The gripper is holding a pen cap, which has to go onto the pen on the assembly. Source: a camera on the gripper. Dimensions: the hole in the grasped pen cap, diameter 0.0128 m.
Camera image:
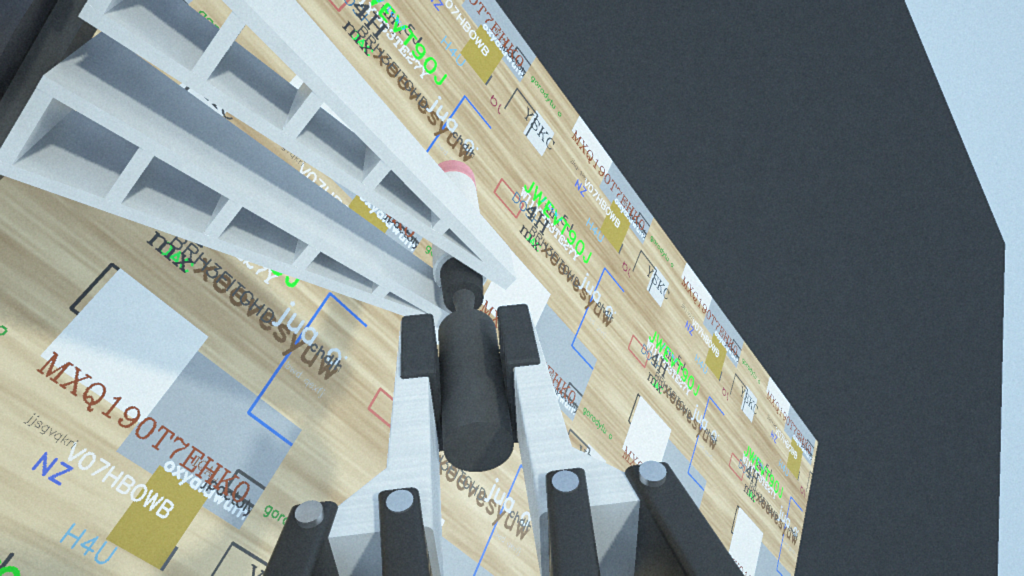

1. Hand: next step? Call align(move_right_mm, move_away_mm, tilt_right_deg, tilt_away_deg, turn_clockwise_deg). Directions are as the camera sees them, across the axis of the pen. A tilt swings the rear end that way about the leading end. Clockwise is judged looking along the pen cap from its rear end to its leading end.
align(0.0, 0.0, 0, 0, 0)
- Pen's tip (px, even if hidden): (465,316)
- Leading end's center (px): (467,331)
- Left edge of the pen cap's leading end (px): (438,334)
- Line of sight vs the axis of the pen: 36 deg
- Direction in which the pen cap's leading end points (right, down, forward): [-0.10, -0.55, 0.83]
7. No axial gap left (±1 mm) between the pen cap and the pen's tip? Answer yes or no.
No
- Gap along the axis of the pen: 7 mm
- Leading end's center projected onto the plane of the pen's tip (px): (465,316)
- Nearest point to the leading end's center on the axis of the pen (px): (467,331)
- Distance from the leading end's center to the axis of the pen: 0 mm
